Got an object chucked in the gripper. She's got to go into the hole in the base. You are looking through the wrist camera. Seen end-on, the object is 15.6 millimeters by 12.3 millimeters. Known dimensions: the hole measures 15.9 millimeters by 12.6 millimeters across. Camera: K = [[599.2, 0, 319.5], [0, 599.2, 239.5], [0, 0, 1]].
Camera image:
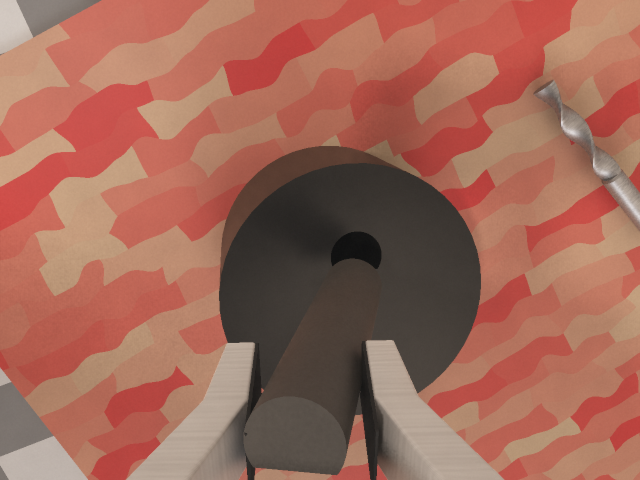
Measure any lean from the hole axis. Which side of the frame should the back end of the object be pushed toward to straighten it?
Right

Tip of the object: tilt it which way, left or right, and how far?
18° to the left

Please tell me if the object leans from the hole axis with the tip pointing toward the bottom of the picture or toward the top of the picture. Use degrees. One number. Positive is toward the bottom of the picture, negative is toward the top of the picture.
1

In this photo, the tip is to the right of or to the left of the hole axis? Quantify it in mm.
left, 5.2 mm

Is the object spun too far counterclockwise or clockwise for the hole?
Clockwise

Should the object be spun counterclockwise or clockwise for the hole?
Counterclockwise

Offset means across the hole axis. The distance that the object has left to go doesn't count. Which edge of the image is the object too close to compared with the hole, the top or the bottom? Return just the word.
bottom

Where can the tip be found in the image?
(353, 286)

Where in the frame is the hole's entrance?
(356, 256)

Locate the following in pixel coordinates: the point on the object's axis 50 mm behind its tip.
(324, 364)

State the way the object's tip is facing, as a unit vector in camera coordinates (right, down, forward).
[0.17, -0.23, 0.96]

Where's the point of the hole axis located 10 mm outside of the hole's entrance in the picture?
(363, 266)

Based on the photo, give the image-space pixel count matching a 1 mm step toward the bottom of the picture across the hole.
3.1

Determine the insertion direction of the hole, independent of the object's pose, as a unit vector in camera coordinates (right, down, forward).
[-0.15, -0.25, 0.96]

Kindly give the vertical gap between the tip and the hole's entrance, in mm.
20.9 mm

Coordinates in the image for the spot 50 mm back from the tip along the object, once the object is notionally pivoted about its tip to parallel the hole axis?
(404, 369)

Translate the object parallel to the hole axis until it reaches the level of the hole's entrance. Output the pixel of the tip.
(339, 264)
